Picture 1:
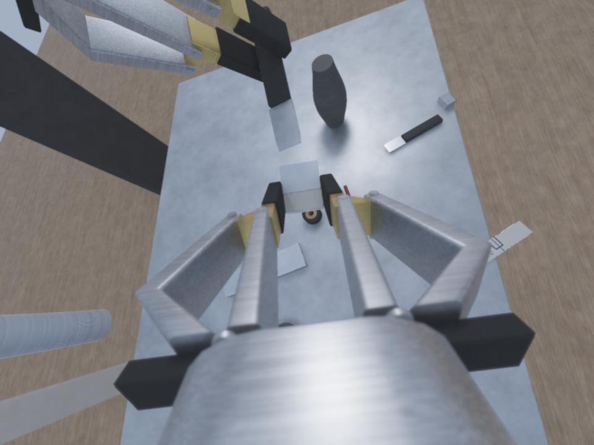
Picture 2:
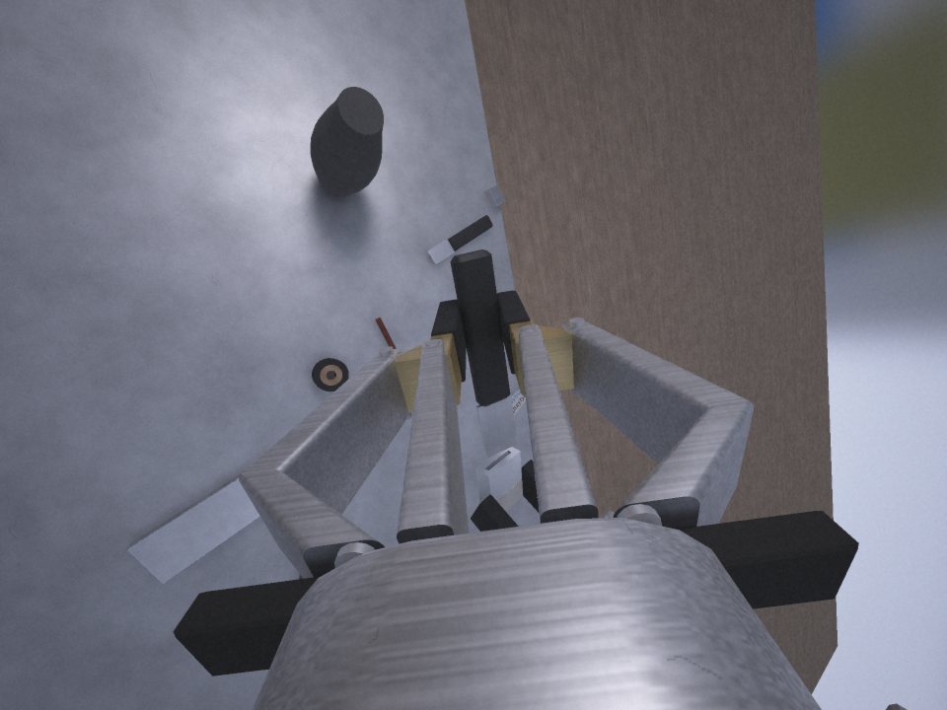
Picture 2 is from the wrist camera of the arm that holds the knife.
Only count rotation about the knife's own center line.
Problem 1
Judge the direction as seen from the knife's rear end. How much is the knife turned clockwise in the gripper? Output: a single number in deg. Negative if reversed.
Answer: -25
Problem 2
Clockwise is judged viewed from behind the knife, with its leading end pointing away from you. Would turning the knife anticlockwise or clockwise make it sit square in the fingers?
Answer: clockwise
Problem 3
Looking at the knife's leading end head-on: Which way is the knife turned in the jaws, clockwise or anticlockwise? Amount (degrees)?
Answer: 25 degrees clockwise
